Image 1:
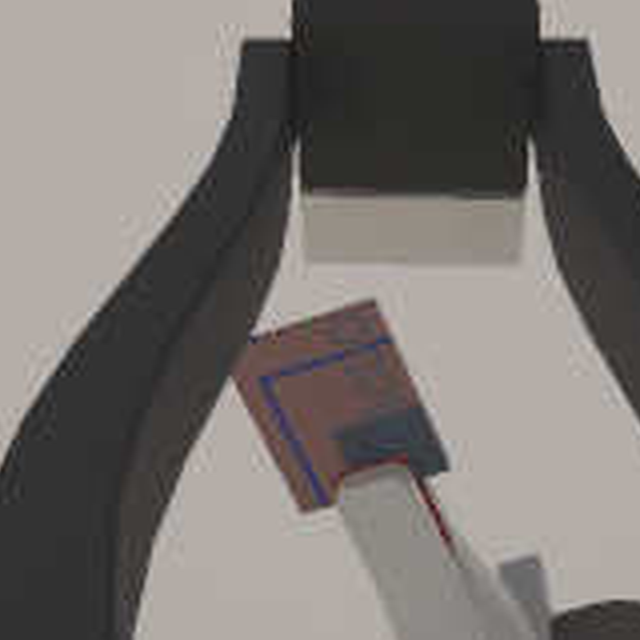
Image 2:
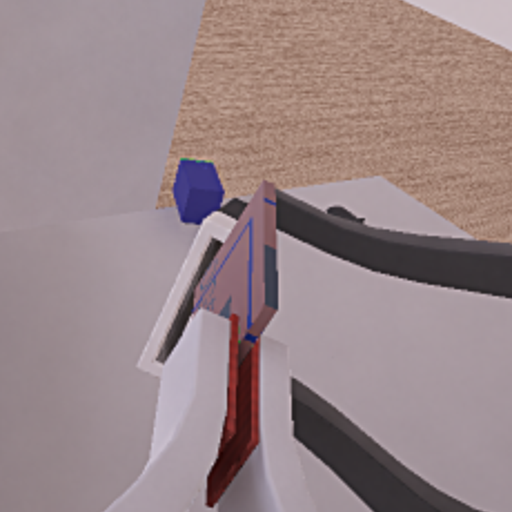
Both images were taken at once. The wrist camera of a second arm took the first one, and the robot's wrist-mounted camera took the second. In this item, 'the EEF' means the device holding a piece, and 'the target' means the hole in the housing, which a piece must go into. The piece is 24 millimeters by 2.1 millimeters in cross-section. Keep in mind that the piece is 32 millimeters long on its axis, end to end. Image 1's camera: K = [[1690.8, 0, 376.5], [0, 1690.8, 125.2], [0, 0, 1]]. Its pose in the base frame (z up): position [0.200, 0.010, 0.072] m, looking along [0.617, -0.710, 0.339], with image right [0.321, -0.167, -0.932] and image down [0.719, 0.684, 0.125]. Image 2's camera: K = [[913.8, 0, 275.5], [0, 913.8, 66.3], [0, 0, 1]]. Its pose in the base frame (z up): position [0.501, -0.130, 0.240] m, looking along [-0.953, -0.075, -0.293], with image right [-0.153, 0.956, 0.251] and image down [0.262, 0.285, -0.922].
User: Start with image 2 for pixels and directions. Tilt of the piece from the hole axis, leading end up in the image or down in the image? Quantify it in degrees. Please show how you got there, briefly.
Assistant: Leading end at (234, 237)
20 mm back along its center line: (230, 314)
If it were straight, that would be at (217, 255)
The difference has a component of 61.1 px down in the image
At about 7.05 px/mm, that's 61.1 / 7.05 = 8.7 mm
Its tail end leans asin(8.7 / 20) = 26° that way, so its leading end points up in the image
Answer: up, 26 degrees
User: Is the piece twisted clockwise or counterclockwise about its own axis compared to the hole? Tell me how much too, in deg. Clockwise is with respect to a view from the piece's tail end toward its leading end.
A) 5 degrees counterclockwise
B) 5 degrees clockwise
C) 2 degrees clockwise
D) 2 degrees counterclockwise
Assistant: B
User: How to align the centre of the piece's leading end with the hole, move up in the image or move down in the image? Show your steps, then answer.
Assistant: Leading end at (234, 237), hole at (189, 302)
Gap along the axis ≈ 14.0 mm
Pushed straight in, it lands at (243, 226)
Its miss has a component of 76.0 px up in the image
Scale that way ≈ 5.62 px/mm
Offset = 76.0 / 5.62 = 13.5 mm
Answer: down
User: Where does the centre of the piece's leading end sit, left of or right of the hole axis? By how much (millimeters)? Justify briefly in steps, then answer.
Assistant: Leading end at (234, 237), hole at (189, 302)
Gap along the axis ≈ 14.0 mm
Pushed straight in, it lands at (243, 226)
Its miss has a component of 54.0 px right
Scale that way ≈ 5.52 px/mm
Offset = 54.0 / 5.52 = 9.8 mm
Answer: right, 9.8 mm
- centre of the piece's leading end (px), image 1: (296, 325)
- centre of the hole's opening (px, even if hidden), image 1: (412, 245)
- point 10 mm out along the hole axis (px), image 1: (411, 292)
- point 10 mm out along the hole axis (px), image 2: (179, 314)
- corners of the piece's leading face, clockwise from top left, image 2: (263, 178), (275, 183), (206, 292), (195, 288)
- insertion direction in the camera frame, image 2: [0.08, 0.05, 1.00]
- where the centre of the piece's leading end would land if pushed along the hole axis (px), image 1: (292, 261)
